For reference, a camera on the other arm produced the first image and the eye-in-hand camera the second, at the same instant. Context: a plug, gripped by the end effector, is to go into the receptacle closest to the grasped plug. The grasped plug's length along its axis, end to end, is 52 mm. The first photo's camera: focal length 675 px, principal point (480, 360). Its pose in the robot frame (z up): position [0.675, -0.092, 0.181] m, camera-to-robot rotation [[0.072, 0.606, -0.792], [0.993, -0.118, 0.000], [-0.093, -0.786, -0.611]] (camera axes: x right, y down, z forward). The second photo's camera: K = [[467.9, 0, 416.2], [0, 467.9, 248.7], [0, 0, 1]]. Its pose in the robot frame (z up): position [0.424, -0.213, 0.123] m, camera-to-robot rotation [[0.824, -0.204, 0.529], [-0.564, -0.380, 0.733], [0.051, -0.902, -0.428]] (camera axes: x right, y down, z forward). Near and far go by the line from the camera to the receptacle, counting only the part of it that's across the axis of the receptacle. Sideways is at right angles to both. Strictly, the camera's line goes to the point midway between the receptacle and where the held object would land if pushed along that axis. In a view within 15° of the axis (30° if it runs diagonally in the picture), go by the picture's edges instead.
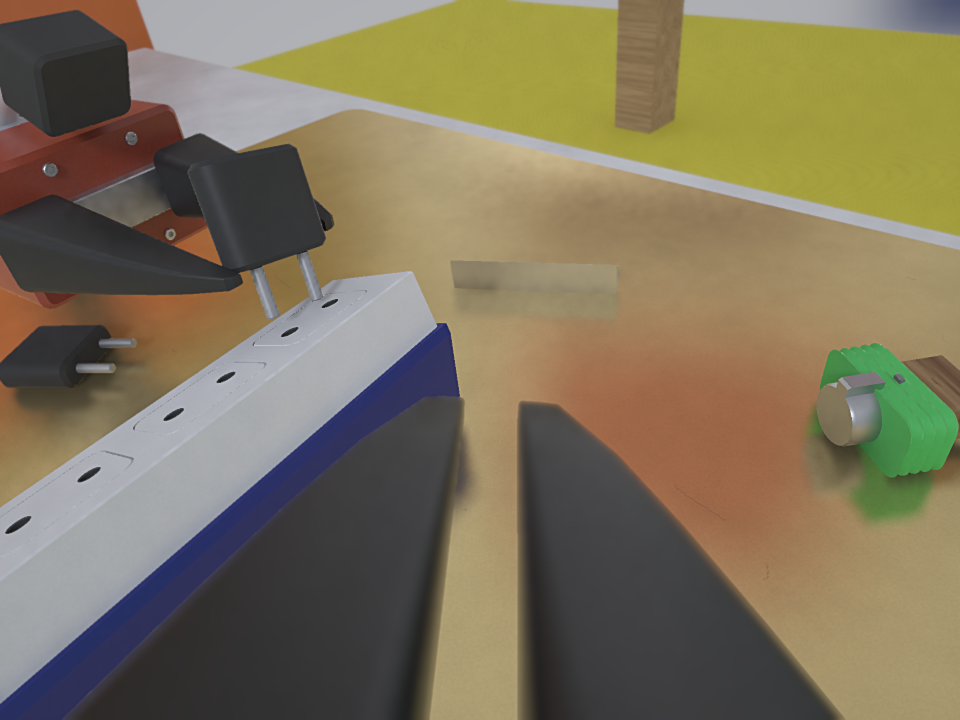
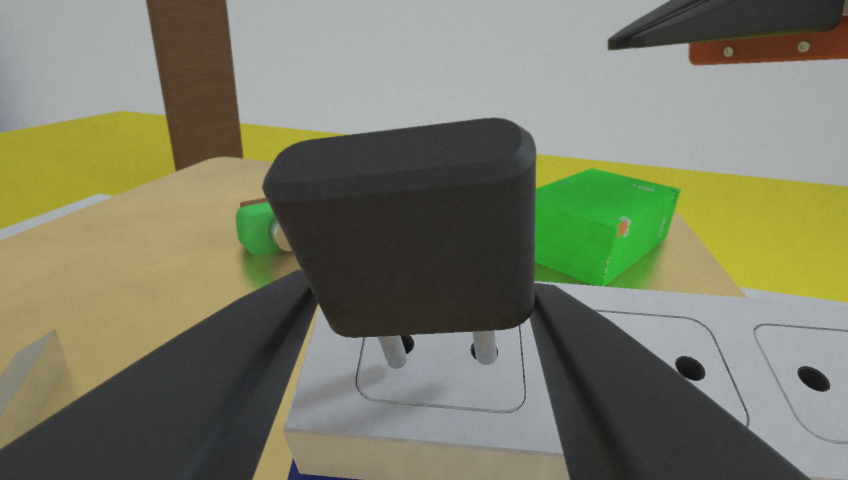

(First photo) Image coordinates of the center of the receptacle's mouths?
(310, 317)
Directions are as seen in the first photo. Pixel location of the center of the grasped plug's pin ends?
(296, 308)
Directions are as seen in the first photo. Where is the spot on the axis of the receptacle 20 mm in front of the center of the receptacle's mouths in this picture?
(281, 264)
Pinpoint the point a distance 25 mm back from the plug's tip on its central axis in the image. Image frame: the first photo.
(271, 237)
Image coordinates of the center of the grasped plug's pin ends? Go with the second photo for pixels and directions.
(441, 359)
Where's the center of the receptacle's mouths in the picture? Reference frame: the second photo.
(442, 347)
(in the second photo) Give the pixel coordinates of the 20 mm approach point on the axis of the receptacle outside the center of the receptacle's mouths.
(448, 289)
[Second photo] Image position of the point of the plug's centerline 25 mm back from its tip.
(423, 281)
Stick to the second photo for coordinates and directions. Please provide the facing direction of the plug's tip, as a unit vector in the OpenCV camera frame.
[0.17, 0.71, 0.69]
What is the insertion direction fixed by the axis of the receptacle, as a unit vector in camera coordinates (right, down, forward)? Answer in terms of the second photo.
[-0.03, 0.71, 0.70]
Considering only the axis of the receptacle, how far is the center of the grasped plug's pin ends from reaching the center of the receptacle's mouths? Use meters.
0.0037 m
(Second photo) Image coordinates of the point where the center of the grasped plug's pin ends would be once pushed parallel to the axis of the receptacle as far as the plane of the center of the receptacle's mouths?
(440, 368)
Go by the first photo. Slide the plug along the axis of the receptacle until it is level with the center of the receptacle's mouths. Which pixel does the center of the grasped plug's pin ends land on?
(301, 317)
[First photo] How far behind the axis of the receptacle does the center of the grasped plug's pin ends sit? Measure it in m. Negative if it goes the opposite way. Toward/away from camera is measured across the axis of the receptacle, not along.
0.0048
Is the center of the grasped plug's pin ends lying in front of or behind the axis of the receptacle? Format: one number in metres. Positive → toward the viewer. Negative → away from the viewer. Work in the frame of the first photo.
-0.0048
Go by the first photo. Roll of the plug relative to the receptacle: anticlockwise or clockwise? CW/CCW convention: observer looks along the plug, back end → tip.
anticlockwise
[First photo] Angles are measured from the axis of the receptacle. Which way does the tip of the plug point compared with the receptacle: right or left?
Left
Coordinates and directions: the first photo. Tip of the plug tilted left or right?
Left
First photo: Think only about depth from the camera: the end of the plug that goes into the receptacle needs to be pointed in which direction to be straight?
Away from the camera
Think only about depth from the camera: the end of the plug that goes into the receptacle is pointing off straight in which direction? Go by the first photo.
Toward the camera
